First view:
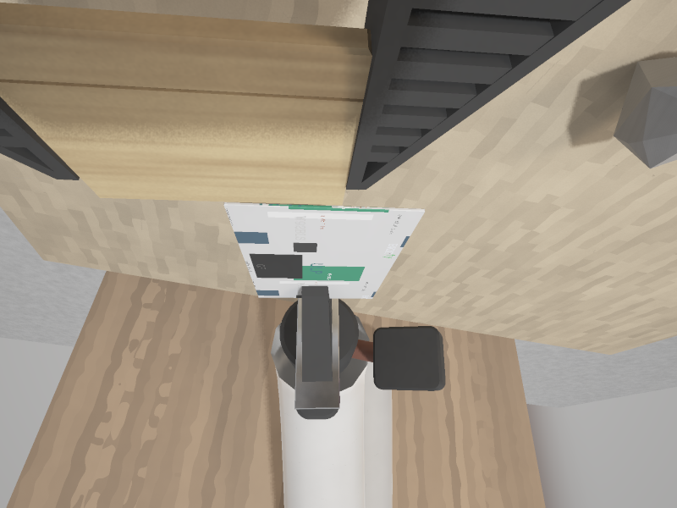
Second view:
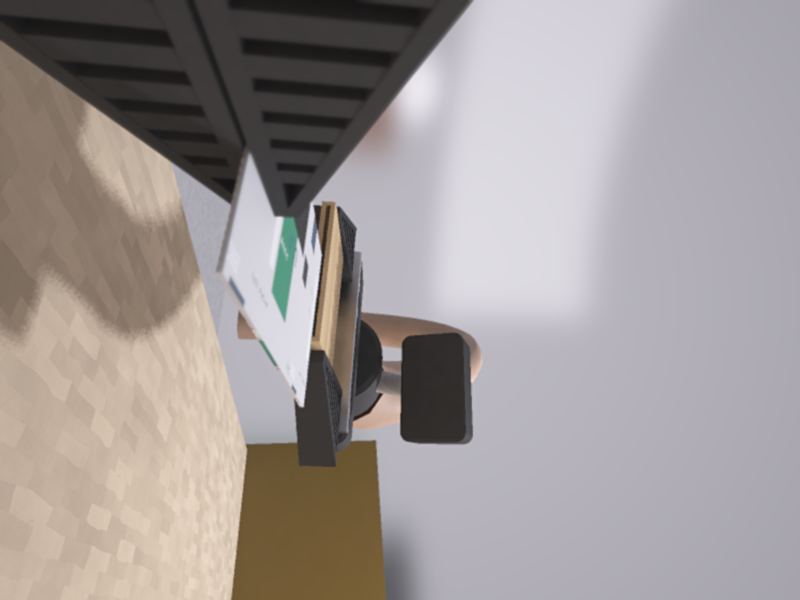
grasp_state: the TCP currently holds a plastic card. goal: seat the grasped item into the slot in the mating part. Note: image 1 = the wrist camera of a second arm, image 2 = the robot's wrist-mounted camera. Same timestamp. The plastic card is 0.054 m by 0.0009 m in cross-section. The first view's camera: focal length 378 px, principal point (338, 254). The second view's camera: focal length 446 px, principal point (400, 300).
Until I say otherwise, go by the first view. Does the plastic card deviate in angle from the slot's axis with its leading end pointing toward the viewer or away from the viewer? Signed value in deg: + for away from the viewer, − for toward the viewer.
+1.3
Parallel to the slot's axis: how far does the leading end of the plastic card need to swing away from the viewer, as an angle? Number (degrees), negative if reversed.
-1.3
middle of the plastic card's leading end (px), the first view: (326, 206)
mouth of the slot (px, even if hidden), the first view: (225, 192)
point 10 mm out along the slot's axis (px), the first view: (232, 211)
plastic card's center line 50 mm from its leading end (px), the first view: (319, 271)
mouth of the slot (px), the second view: (321, 266)
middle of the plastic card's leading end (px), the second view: (311, 325)
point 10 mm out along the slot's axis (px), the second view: (317, 251)
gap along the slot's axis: 5.3 mm
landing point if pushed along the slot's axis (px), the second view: (313, 331)
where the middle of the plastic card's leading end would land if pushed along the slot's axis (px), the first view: (328, 196)
